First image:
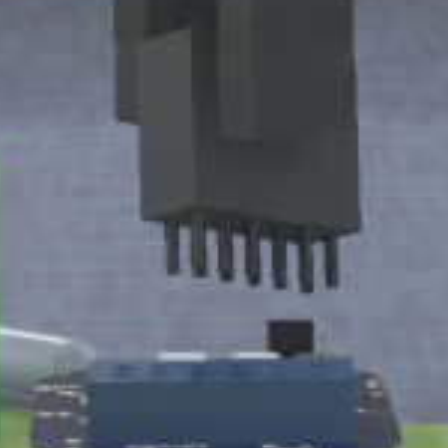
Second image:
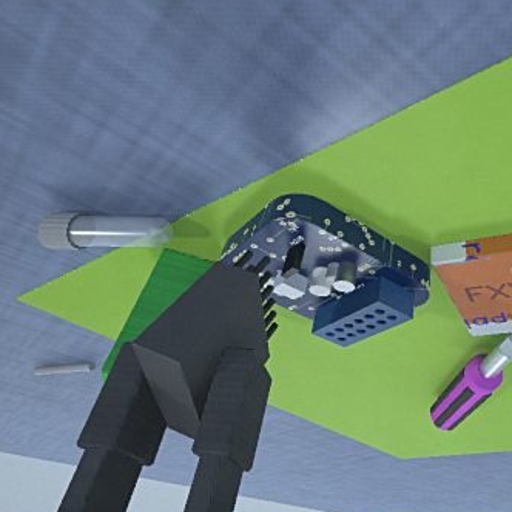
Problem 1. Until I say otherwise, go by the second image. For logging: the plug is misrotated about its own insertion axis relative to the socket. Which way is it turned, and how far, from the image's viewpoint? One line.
counterclockwise 41 degrees

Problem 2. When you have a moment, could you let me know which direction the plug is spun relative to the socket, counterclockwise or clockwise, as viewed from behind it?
Counterclockwise

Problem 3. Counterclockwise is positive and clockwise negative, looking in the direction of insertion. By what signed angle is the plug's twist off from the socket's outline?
+41°

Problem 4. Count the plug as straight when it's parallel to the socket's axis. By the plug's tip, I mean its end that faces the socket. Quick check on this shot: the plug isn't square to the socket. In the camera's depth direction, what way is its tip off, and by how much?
Away from the camera, 10°

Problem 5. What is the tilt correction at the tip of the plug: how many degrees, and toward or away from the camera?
10° toward the camera

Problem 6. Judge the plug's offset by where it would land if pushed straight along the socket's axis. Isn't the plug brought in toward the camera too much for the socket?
Yes

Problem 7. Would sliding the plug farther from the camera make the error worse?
No

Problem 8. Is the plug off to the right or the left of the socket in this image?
The left

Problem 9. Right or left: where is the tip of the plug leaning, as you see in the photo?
right

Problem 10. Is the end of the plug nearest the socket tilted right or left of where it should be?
right
